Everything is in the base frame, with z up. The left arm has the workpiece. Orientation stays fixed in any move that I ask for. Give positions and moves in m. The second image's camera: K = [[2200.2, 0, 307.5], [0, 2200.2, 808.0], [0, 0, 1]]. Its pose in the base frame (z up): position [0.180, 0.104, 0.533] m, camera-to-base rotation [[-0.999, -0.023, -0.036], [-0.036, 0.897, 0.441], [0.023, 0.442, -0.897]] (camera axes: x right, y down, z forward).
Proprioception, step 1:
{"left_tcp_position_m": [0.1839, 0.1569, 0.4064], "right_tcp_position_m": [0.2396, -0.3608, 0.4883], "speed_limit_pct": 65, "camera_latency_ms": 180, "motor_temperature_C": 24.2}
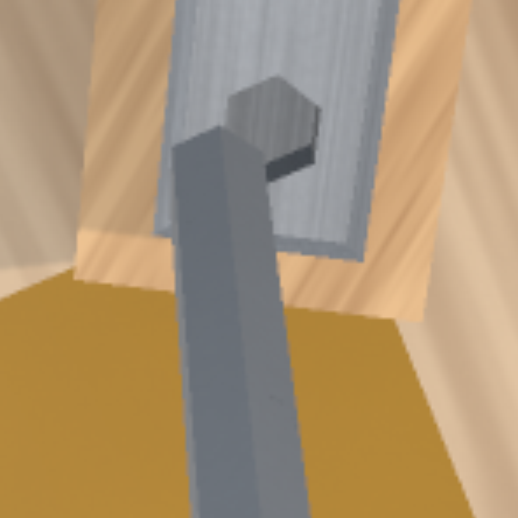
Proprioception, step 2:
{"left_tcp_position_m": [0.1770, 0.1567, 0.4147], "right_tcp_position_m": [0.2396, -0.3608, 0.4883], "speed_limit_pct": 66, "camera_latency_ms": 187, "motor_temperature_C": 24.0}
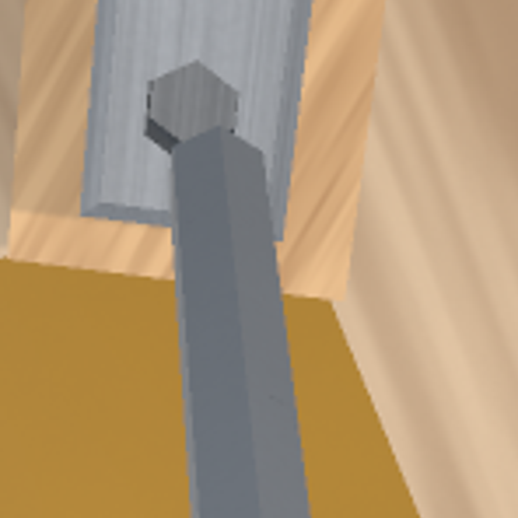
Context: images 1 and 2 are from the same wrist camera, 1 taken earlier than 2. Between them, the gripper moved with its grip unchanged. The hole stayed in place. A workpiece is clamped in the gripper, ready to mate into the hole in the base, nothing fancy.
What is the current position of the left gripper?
[0.1770, 0.1567, 0.4147]
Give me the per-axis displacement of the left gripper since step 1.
[-0.0069, -0.0002, 0.0083]
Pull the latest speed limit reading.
66%
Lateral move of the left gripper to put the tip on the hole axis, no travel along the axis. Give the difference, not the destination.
[0.0024, -0.0012, 0.0000]
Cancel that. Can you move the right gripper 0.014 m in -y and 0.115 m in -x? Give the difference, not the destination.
[-0.1150, -0.0140, 0.0000]
